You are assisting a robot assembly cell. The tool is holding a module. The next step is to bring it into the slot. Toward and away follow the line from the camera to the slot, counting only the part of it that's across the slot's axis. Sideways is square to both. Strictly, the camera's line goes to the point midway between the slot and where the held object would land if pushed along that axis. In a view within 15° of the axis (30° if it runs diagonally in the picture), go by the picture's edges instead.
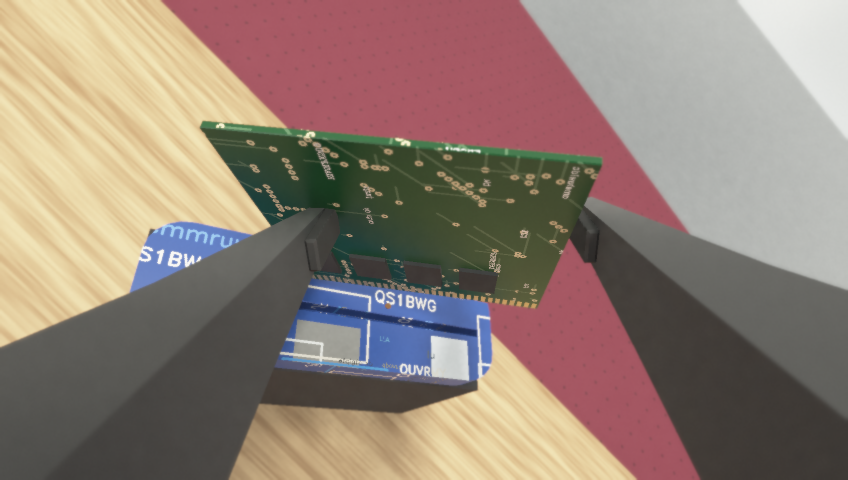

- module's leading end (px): [419, 290]
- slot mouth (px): [387, 318]
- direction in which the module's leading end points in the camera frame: [0.07, 0.45, 0.89]
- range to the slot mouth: 15.3 cm
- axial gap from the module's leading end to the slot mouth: 18.1 mm
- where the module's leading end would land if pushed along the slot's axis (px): [393, 309]
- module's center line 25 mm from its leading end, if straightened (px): [466, 257]

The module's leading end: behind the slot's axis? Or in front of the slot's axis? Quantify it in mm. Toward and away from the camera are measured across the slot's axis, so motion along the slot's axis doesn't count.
behind, 3.7 mm

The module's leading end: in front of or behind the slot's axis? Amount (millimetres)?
behind, 3.7 mm

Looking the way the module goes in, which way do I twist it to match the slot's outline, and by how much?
Counterclockwise, 10°

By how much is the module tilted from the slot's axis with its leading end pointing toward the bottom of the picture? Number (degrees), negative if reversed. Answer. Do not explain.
19

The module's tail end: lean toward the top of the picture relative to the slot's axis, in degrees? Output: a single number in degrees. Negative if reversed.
19

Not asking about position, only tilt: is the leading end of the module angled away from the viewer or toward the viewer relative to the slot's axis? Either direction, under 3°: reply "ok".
away

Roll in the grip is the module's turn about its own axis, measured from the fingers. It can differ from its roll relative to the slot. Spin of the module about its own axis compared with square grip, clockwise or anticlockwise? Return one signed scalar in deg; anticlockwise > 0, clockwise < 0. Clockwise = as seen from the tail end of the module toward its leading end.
-10
